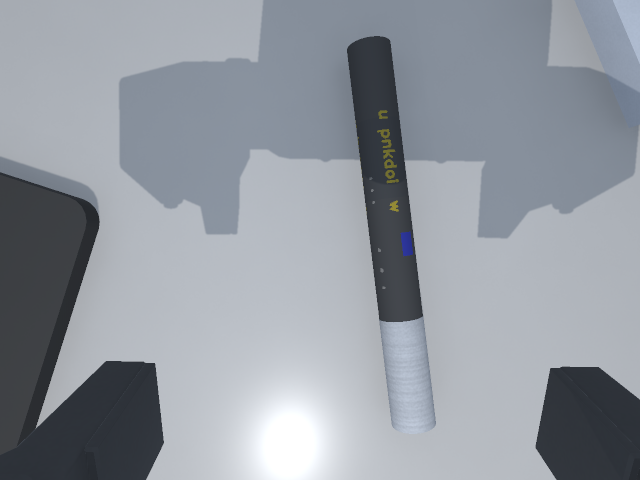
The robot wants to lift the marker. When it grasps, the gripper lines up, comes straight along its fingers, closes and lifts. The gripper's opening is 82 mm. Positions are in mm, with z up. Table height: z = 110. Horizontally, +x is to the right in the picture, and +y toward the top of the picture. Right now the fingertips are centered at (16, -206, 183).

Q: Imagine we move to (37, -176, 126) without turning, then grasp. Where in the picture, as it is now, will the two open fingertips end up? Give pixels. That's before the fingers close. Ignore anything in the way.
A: (282, 250) and (516, 253)

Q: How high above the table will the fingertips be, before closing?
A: 16 mm

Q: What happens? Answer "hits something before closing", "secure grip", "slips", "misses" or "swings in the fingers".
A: slips

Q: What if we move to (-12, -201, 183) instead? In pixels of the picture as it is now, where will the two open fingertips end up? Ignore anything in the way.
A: (30, 379) and (412, 384)

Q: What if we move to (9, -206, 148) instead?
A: (181, 355) and (455, 359)

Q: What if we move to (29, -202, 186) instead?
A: (219, 388) and (613, 393)
